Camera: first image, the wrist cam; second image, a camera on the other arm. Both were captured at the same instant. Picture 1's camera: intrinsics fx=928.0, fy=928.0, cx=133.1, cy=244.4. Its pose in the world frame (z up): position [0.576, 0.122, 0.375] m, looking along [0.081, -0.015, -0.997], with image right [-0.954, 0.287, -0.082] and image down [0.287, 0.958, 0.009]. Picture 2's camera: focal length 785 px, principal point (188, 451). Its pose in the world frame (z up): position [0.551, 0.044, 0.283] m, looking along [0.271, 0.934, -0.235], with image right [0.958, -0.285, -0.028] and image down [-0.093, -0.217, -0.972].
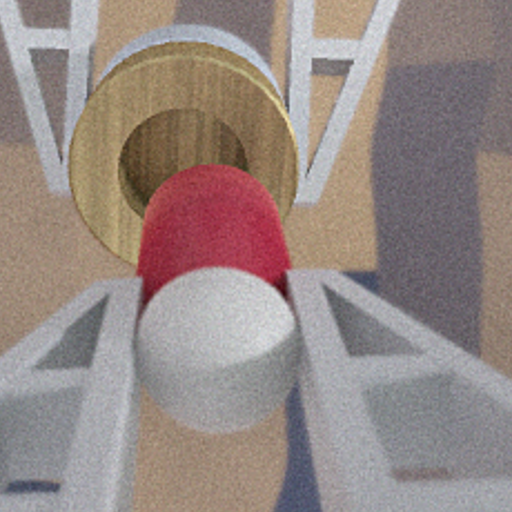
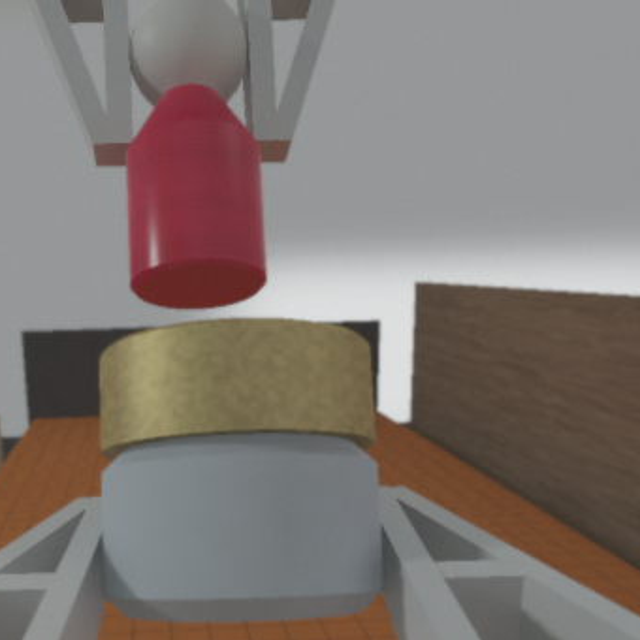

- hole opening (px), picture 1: (182, 172)
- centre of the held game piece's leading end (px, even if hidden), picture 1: (211, 228)
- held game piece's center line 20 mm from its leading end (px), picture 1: (215, 315)
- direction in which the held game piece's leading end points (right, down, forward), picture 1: [0.06, -0.37, 0.93]
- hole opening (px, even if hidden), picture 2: (233, 355)
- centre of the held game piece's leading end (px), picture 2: (198, 289)
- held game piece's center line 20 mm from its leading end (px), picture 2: (190, 106)
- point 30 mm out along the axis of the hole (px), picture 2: (222, 64)
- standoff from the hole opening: 7.9 mm
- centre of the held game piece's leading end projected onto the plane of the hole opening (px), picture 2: (201, 365)
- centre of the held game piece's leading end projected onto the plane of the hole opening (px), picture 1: (210, 203)
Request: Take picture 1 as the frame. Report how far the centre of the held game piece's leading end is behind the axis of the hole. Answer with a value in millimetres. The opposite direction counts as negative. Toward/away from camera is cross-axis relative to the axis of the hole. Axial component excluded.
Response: 3.5
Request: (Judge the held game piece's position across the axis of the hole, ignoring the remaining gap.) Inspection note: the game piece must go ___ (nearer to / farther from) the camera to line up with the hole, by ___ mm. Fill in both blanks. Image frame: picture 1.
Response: Nearer to, 3.5 mm
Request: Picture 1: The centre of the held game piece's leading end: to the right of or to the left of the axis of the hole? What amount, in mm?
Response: 3.2 mm right
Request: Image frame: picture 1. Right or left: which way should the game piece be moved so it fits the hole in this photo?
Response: left
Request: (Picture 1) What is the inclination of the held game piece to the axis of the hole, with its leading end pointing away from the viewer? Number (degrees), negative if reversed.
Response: -0.4
